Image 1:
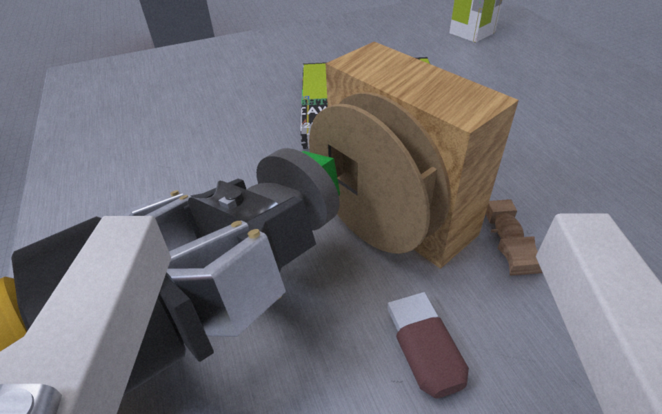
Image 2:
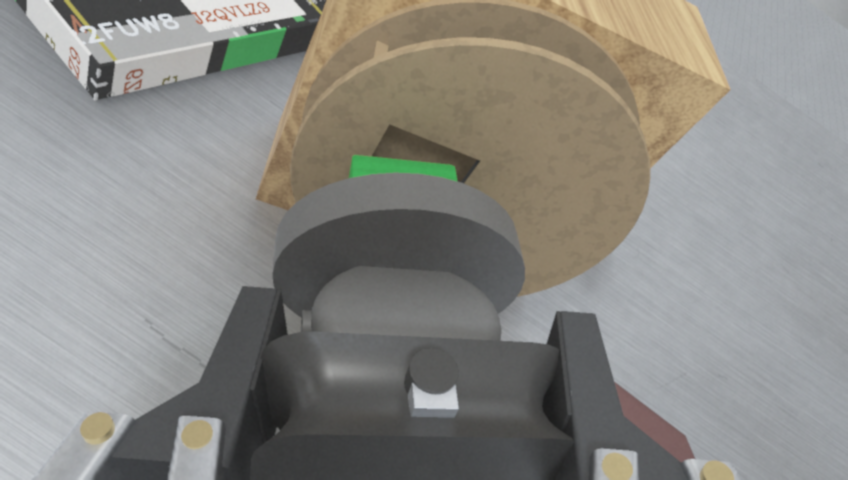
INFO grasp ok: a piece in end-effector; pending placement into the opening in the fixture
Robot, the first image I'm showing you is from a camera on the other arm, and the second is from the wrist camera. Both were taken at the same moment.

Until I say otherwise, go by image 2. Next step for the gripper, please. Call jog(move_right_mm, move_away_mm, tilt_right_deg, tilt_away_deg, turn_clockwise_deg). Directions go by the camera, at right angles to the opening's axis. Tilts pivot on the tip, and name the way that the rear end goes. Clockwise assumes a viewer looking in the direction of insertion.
jog(4.3, 3.3, -8, 1, 13)
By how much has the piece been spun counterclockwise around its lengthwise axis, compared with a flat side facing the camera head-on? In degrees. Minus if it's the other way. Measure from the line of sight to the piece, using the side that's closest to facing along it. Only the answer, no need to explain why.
-13
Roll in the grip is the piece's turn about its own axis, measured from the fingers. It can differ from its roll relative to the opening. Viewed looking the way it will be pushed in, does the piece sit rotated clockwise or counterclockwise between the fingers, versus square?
clockwise
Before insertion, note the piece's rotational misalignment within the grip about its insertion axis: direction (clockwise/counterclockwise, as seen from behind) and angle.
Clockwise, 9°
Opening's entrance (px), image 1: (342, 170)
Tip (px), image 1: (322, 172)
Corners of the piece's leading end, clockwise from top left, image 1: (305, 151), (333, 158), (340, 193), (312, 184)
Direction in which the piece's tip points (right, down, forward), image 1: [0.66, -0.49, 0.57]
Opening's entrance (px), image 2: (414, 175)
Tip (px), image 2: (394, 194)
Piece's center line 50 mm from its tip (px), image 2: (409, 382)
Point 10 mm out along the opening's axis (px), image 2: (412, 204)
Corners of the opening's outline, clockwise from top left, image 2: (389, 124), (480, 160), (437, 220), (352, 189)
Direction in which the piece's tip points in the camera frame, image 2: [-0.08, -0.74, 0.66]
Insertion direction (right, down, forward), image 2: [0.06, -0.75, 0.66]
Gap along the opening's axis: 11 mm
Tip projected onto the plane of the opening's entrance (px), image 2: (398, 163)
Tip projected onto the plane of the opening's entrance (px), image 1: (336, 163)
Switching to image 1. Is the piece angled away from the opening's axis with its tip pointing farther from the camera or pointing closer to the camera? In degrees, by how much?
Farther, 8°
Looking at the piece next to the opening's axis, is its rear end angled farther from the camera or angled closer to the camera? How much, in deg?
Closer, 8°
